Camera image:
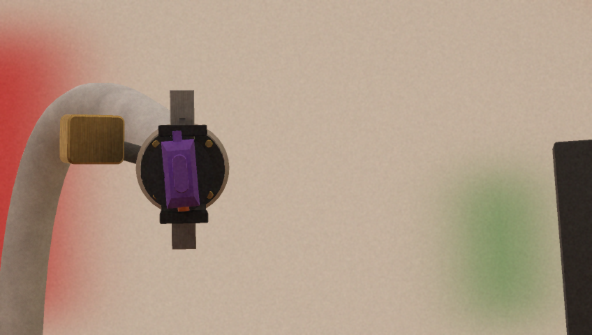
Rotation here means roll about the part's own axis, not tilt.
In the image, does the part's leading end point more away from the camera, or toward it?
Toward
